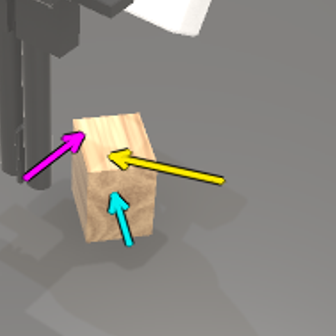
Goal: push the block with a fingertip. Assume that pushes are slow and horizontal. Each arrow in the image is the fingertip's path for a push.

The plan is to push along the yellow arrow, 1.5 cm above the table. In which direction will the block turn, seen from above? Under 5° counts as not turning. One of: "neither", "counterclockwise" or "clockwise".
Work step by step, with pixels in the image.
The push goes from (221, 181) to (112, 156).
In the image, it goes mostly left.
The center of mass is at (112, 177). Projected to the push's height, it's at (112, 188).
The push's line passes above the center of mass.
Pushing left, above the center of mass, turns it counterclockwise.
Answer: counterclockwise
